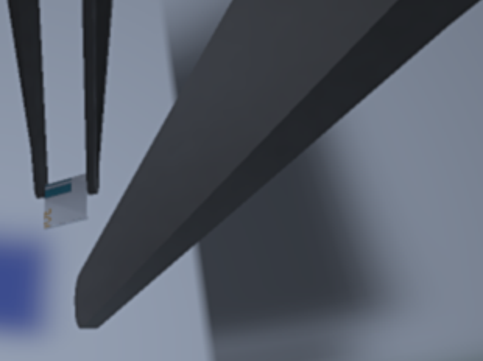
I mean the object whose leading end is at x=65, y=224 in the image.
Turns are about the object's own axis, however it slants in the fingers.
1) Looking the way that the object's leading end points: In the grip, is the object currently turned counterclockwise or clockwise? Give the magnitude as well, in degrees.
6.0° clockwise
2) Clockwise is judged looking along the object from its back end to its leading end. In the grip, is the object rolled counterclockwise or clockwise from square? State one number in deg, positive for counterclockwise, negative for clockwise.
-6.0
